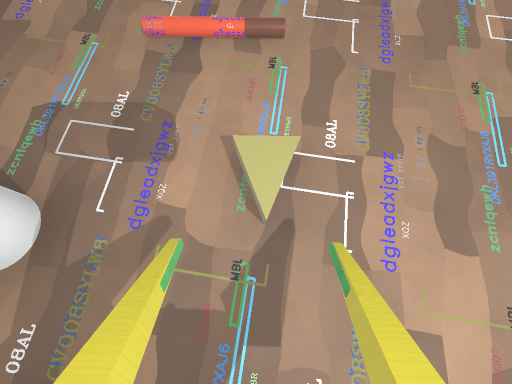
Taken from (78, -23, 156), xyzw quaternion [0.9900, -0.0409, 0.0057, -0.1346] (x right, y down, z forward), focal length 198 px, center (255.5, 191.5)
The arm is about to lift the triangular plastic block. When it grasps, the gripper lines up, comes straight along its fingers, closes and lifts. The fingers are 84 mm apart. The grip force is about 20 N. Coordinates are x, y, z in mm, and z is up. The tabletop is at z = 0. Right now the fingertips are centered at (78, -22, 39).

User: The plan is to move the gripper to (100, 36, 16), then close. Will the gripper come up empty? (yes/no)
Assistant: no

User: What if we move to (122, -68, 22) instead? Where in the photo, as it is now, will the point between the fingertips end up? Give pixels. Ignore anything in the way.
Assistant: (336, 316)

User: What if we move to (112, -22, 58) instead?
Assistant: (326, 237)
